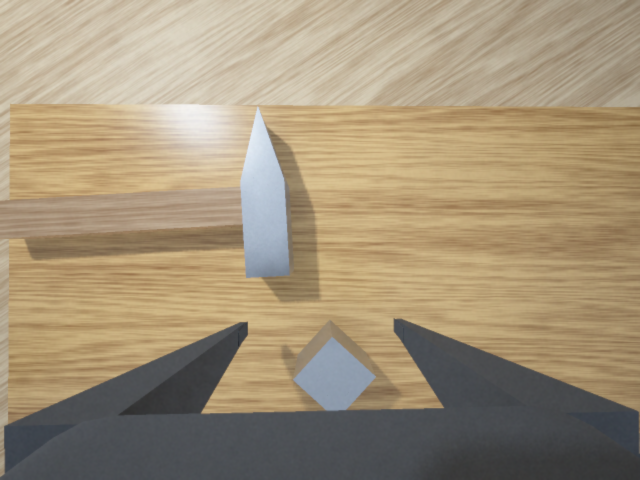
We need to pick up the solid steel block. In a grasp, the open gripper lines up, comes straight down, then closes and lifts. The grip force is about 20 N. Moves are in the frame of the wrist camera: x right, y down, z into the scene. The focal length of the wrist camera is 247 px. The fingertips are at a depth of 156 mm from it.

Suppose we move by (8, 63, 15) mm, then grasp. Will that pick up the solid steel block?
No.
